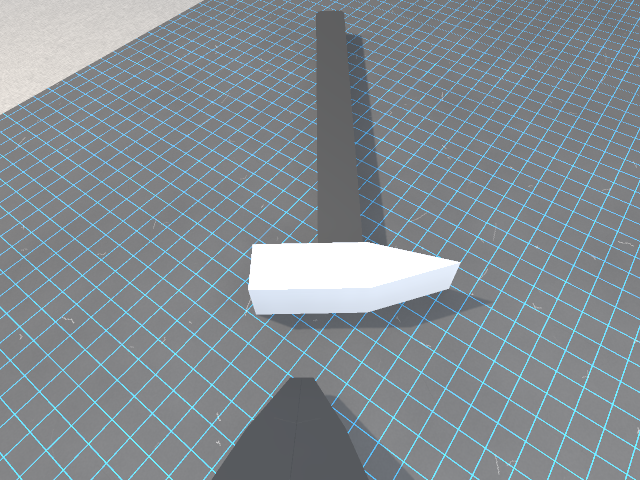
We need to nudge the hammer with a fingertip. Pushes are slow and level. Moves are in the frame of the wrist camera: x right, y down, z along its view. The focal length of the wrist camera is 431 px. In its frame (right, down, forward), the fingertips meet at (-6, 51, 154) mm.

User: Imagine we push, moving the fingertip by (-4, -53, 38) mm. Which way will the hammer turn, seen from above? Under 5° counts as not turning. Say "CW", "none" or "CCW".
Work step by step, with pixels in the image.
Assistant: The push goes from (302, 384) to (295, 236).
In the image, it goes mostly up.
The center of mass is at (334, 249).
The push's line passes left of the center of mass.
Pushing up, left of the center of mass, turns it clockwise.
Answer: CW

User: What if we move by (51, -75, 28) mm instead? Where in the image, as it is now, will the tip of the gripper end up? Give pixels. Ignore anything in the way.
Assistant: (424, 185)

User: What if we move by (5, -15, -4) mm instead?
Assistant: (316, 344)

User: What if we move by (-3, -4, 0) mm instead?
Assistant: (293, 374)
